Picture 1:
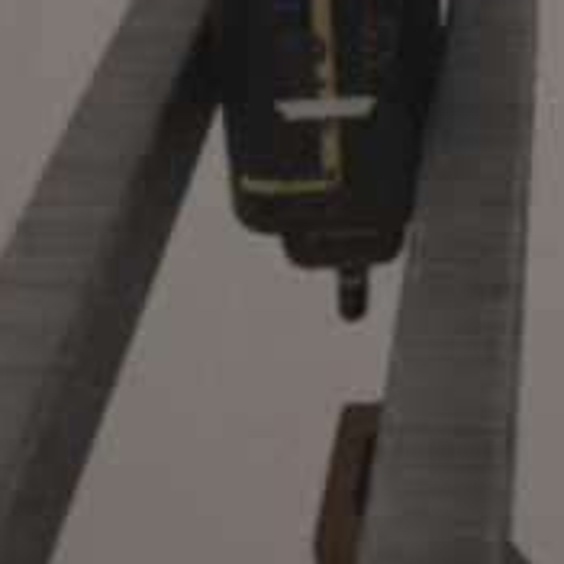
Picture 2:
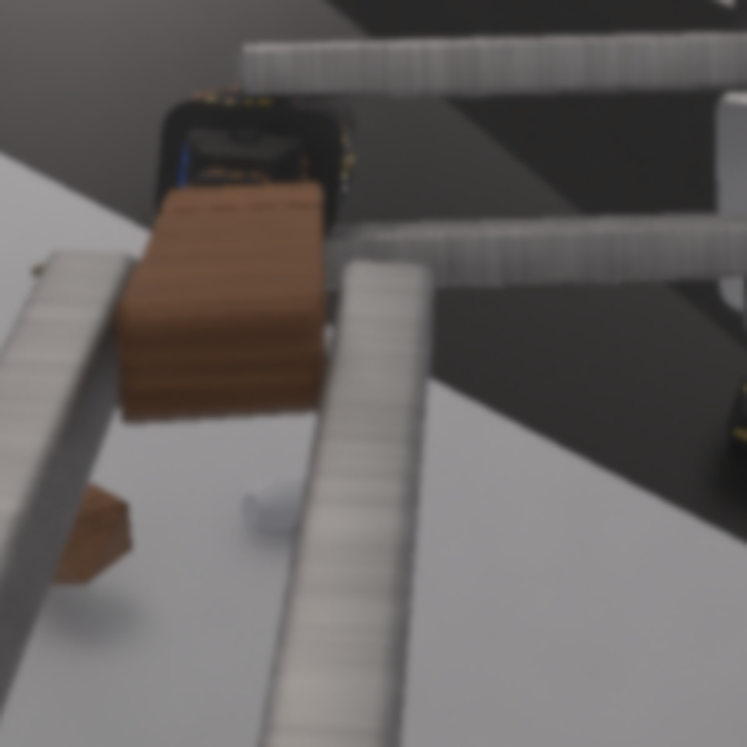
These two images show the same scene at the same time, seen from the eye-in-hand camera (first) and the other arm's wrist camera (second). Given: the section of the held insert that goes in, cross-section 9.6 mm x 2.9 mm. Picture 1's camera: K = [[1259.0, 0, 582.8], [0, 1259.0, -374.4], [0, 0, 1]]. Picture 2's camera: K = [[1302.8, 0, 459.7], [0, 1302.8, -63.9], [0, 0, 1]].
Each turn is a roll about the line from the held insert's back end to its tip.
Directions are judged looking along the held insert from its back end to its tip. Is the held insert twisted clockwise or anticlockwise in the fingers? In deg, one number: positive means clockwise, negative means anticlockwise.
-6.3

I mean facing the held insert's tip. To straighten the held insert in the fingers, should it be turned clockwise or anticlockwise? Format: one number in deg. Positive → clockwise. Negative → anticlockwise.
-6.3

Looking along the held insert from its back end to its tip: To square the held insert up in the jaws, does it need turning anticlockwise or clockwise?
Clockwise

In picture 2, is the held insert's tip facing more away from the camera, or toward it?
Toward

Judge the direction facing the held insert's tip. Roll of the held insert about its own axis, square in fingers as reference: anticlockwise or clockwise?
Clockwise
